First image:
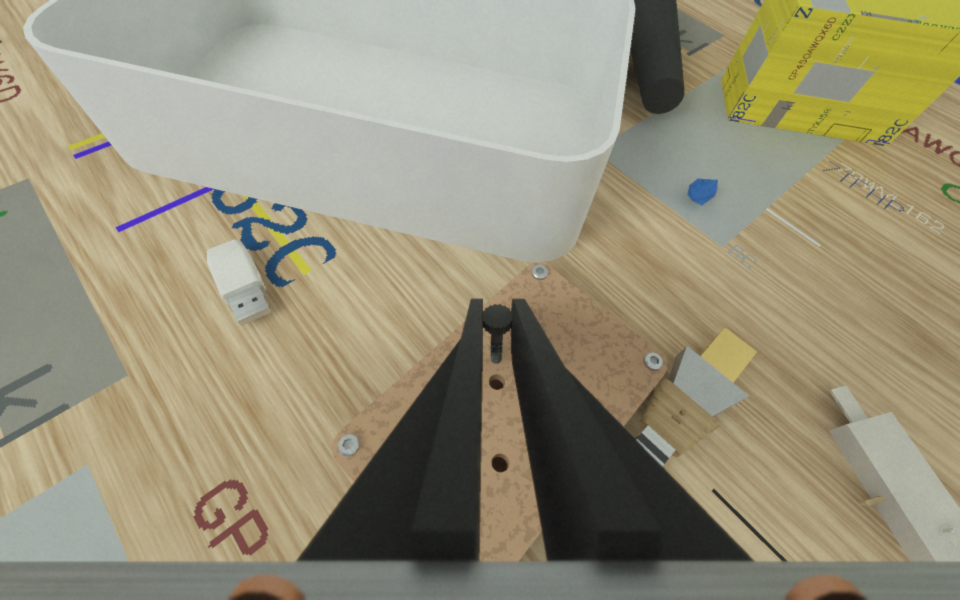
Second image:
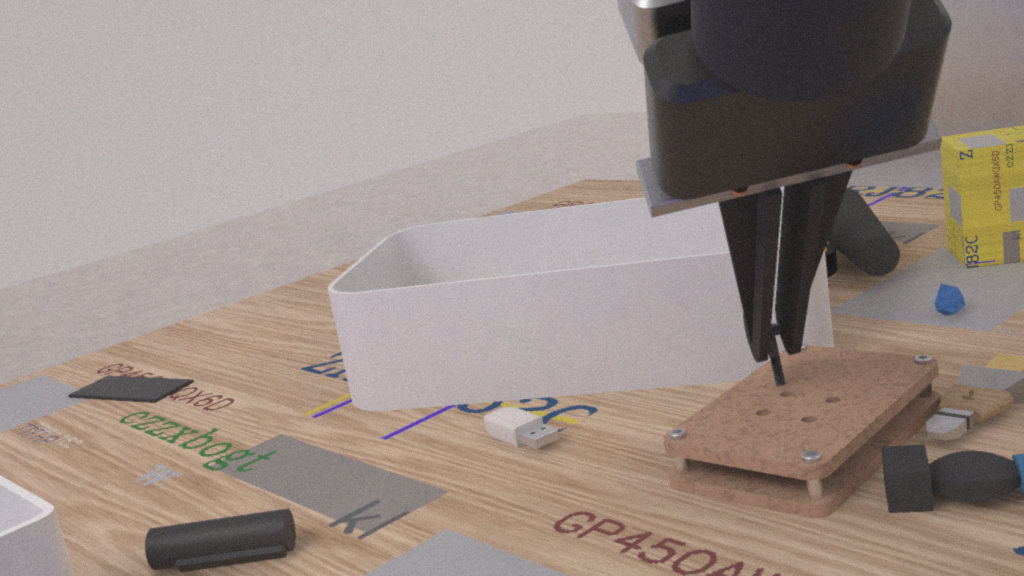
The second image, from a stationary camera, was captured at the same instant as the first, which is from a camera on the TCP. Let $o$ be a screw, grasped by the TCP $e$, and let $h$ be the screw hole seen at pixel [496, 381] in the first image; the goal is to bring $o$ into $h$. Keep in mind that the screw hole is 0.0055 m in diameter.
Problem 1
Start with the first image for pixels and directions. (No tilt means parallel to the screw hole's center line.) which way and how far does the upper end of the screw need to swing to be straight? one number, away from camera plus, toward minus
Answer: -11°
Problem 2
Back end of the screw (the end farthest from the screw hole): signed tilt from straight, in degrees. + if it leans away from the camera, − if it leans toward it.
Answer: 11°
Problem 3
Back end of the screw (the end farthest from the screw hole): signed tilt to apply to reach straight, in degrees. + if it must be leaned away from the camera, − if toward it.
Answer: -11°
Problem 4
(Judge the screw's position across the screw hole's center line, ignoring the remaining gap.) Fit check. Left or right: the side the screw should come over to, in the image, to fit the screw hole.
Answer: Right
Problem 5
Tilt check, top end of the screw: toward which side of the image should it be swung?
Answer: Right
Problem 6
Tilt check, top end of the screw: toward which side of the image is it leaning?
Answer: Left
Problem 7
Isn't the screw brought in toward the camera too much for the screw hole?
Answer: No
